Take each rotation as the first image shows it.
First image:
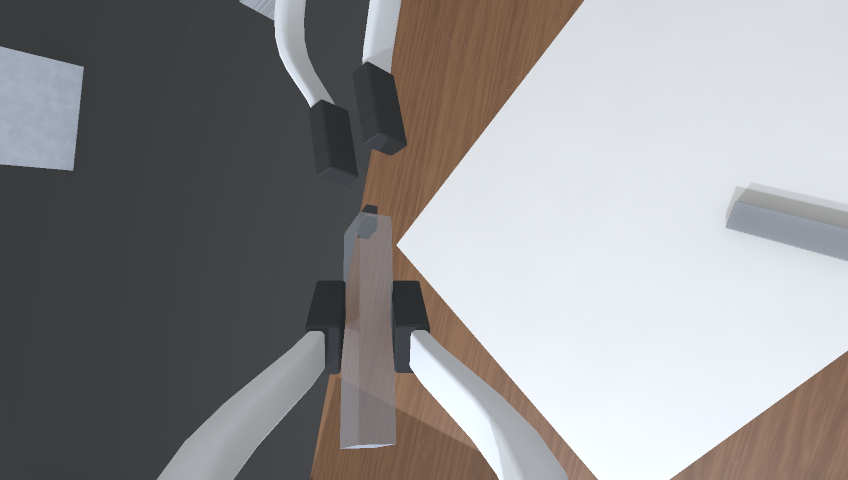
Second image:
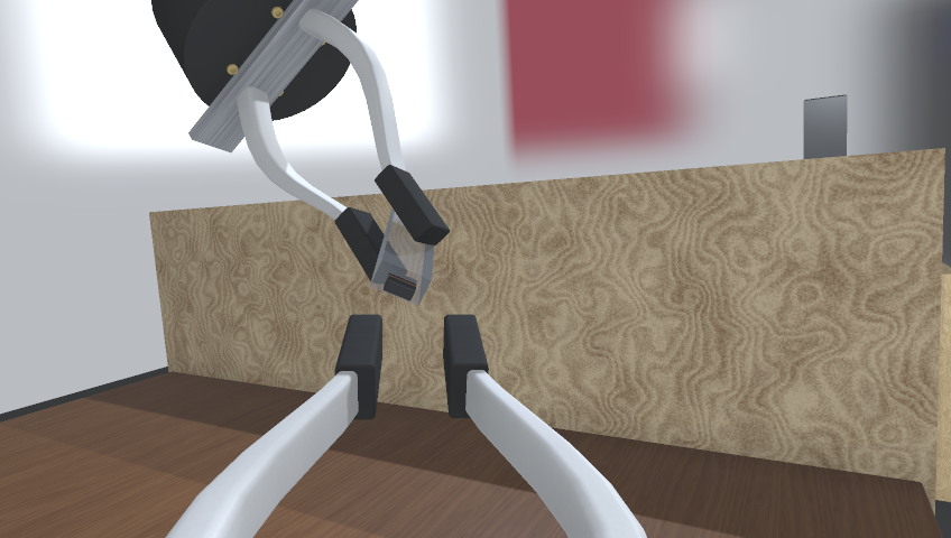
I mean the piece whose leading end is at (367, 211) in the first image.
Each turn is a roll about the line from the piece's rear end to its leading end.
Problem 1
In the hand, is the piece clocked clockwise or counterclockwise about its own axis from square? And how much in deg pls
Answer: Clockwise, 19 degrees
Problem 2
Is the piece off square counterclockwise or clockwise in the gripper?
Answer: Clockwise
